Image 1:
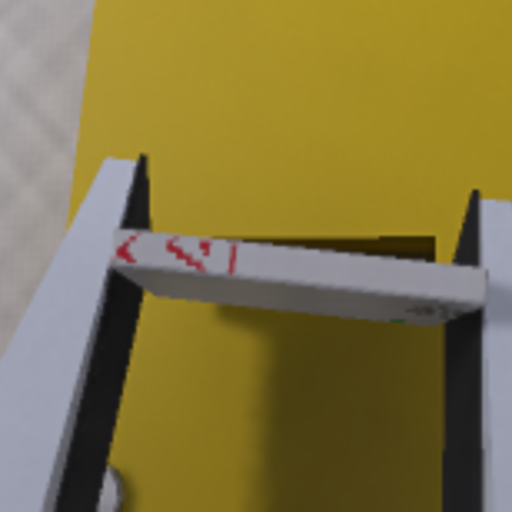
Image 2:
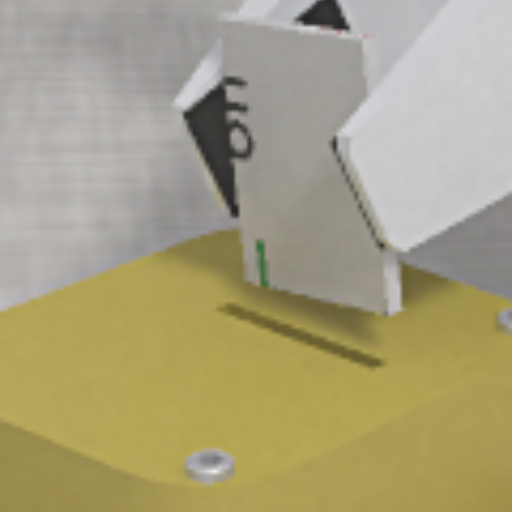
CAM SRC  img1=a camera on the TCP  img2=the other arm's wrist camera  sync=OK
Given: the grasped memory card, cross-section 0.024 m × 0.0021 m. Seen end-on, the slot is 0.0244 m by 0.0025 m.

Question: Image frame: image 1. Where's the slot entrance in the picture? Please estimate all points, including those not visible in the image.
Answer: (301, 252)
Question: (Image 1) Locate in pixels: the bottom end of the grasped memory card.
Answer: (295, 298)
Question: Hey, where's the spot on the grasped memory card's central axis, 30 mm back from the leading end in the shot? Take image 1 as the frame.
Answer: (299, 268)
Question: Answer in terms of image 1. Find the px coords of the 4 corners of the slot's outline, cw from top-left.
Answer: (170, 237), (435, 236), (435, 267), (168, 267)
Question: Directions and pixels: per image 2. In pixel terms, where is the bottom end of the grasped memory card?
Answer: (323, 297)
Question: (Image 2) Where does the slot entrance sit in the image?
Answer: (299, 335)
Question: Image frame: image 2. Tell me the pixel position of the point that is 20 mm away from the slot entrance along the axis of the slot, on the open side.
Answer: (301, 172)
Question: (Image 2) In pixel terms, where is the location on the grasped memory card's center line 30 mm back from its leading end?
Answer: (297, 43)
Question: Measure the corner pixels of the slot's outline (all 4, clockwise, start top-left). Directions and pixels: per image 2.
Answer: (213, 308), (228, 302), (388, 362), (373, 369)
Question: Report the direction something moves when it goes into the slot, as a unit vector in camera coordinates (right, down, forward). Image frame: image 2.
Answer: [-0.08, 0.93, 0.35]
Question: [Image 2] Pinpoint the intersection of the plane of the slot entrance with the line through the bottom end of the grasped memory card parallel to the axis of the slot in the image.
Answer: (322, 324)
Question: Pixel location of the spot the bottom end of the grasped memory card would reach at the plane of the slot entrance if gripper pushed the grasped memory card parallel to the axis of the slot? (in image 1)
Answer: (301, 301)
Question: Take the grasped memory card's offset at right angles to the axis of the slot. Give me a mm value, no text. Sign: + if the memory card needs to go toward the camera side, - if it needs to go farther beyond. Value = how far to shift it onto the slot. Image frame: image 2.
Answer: 3.0
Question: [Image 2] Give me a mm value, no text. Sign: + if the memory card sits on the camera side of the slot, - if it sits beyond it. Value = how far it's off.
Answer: -3.0
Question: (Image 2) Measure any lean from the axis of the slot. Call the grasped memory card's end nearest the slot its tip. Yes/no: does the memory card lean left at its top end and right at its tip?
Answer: yes
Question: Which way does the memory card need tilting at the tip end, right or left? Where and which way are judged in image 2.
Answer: Left
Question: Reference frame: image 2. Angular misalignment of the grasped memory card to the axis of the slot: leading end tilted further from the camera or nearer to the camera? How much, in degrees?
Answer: Nearer, 6°
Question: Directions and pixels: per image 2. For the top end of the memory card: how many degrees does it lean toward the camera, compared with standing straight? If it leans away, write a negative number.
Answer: -6°
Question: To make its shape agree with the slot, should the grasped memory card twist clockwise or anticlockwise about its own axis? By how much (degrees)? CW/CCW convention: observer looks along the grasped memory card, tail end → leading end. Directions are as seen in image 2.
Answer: Anticlockwise, 5°
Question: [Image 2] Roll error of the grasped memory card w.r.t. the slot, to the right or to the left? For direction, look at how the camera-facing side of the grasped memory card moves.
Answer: Left
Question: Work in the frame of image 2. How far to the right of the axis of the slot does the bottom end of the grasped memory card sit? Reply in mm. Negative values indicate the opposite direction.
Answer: +2.6
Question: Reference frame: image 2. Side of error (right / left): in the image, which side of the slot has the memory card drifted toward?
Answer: Right
